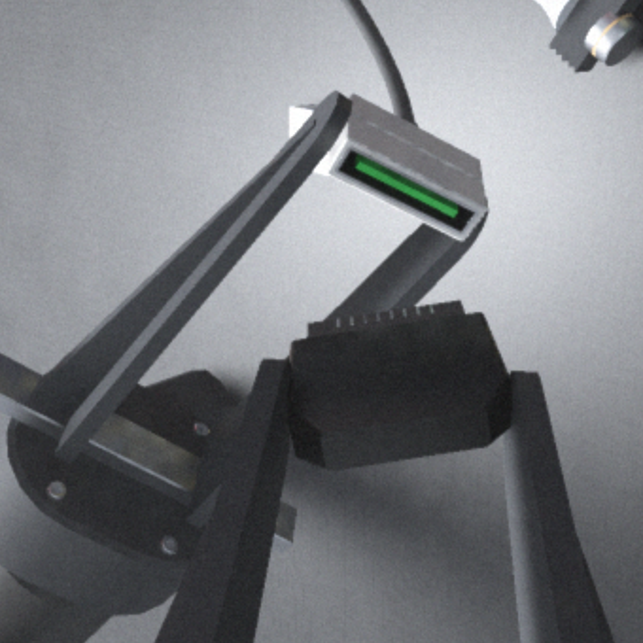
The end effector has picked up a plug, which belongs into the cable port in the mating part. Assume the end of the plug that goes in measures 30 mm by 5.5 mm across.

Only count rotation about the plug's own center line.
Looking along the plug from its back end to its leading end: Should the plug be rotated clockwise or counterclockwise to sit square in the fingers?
Clockwise
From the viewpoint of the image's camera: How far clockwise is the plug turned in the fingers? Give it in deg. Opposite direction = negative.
-9
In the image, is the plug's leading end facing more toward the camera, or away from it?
Away
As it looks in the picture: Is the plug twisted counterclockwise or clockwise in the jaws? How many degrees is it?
9° counterclockwise
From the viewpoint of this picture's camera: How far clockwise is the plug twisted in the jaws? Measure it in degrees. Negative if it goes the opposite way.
-9
